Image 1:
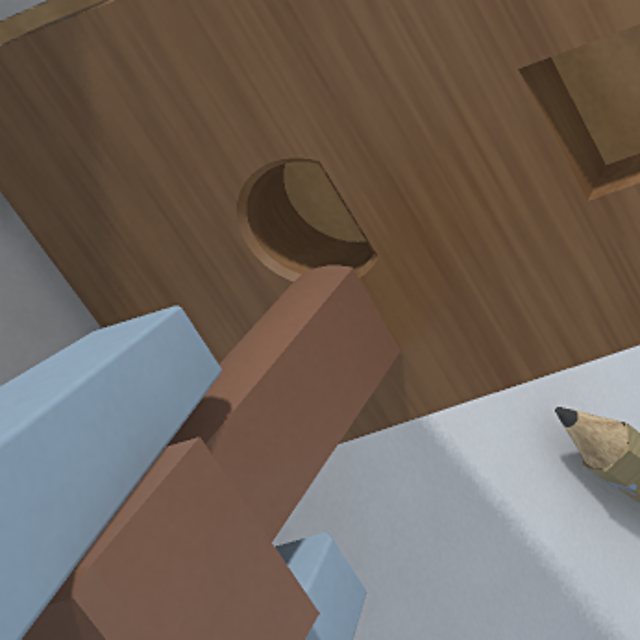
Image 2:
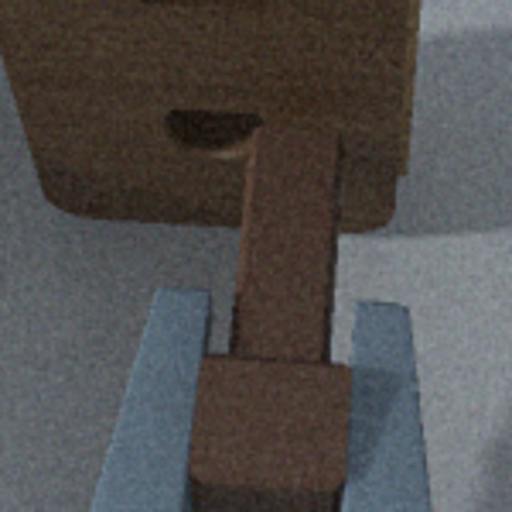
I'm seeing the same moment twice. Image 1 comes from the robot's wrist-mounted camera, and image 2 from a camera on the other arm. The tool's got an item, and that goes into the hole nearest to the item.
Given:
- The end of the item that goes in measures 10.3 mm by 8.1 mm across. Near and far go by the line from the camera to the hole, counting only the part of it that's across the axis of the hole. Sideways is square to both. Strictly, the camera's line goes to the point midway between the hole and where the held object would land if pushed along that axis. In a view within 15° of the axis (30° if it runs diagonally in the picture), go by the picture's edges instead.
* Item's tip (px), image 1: x=346, y=319
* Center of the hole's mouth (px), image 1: x=310, y=224
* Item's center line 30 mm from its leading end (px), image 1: x=150, y=570
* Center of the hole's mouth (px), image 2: x=216, y=129
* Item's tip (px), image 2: x=297, y=144
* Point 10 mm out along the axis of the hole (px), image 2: x=206, y=211
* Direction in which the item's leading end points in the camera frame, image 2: [0.07, -0.85, 0.52]
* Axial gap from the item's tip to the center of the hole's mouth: 0.2 mm
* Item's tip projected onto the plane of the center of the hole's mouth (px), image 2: x=297, y=143
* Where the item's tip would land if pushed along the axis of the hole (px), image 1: x=346, y=318
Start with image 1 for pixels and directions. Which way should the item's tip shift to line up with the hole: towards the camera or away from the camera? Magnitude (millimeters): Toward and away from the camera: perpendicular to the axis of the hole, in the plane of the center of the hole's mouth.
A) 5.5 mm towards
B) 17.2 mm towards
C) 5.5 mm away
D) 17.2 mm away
A
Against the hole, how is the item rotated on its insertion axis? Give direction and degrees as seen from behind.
Clockwise 2°
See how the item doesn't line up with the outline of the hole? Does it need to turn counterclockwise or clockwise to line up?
counterclockwise
